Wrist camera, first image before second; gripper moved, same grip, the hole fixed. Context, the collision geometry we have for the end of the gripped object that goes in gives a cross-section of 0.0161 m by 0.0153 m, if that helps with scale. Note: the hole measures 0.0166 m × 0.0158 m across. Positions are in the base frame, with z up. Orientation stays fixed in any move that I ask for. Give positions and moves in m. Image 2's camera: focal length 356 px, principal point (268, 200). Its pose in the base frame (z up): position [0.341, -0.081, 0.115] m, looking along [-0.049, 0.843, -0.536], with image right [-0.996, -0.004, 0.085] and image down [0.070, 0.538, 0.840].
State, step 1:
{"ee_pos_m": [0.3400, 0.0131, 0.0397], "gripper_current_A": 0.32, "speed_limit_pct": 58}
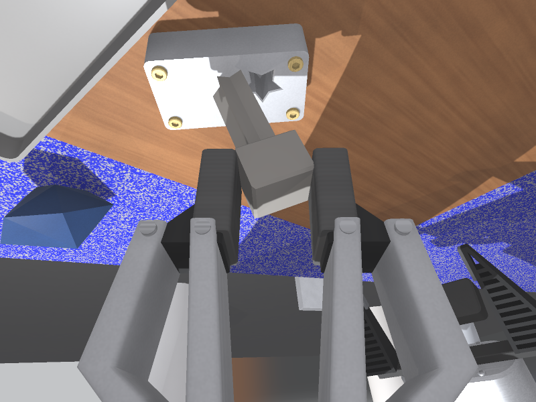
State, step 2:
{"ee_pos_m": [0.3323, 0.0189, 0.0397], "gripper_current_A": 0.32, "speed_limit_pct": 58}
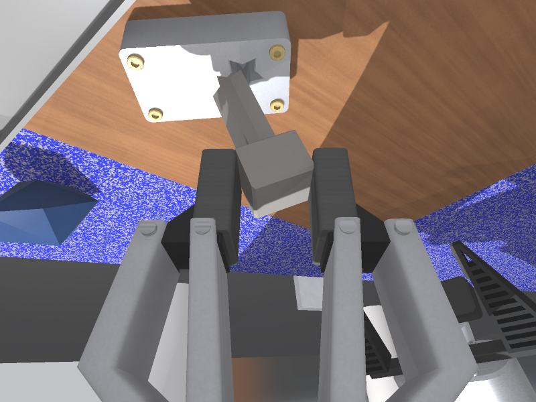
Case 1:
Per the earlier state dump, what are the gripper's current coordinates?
[0.3323, 0.0189, 0.0397]
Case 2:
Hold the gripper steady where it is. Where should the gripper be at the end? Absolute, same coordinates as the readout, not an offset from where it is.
[0.3323, 0.0189, 0.0397]
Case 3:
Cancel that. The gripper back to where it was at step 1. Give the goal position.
[0.3400, 0.0131, 0.0397]
